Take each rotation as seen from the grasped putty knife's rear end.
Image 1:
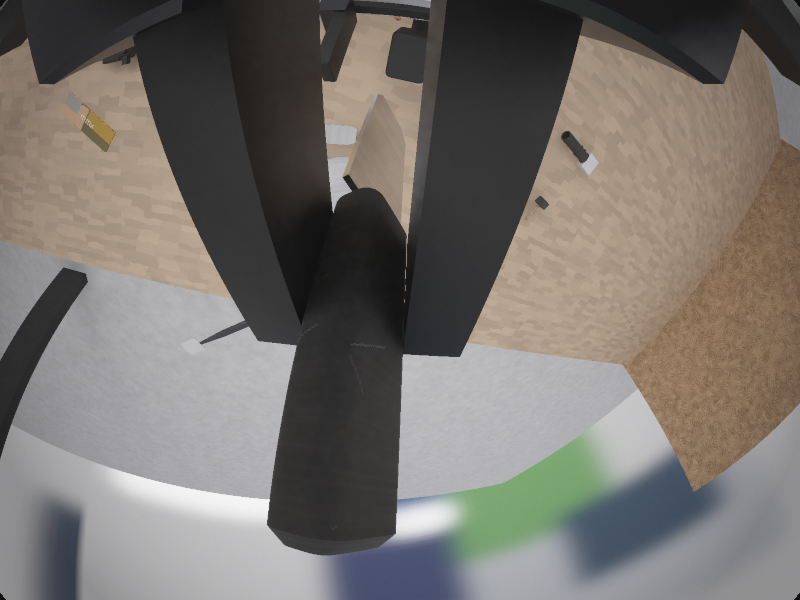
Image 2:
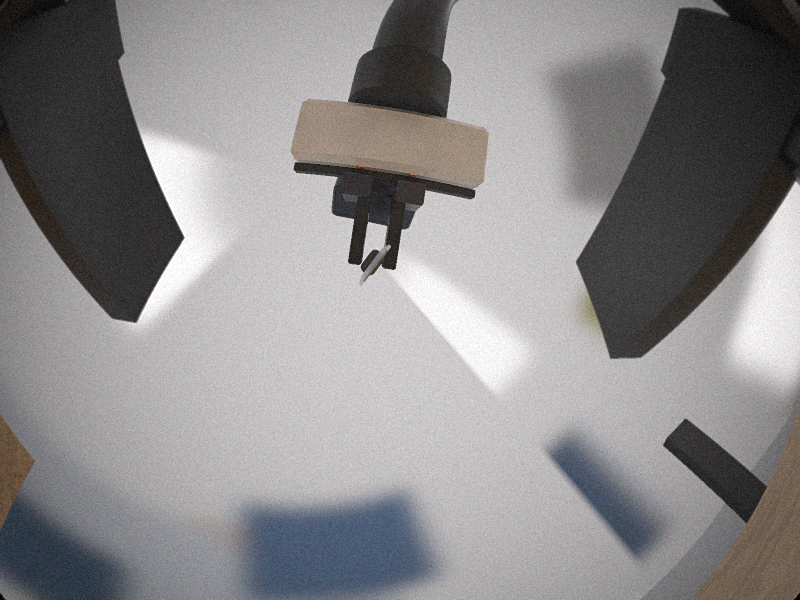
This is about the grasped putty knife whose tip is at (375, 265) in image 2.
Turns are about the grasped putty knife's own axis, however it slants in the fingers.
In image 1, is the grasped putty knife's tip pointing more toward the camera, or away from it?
away
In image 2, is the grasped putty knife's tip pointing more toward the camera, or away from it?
toward
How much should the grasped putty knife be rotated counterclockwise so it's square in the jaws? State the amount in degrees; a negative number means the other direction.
-28.6
